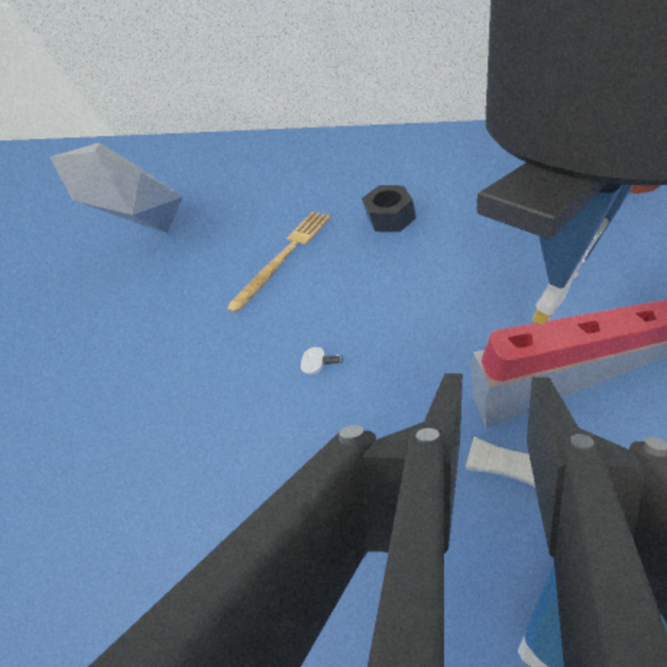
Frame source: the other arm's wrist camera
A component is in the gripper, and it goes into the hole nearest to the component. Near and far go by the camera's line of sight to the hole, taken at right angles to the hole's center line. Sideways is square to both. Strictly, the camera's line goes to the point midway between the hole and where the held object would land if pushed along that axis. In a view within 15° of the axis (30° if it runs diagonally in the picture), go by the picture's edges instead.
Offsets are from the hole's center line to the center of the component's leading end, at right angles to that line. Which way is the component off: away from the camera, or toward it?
away
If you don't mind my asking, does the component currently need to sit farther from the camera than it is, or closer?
closer
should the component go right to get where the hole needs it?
no
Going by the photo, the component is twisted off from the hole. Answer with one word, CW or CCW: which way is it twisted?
CCW
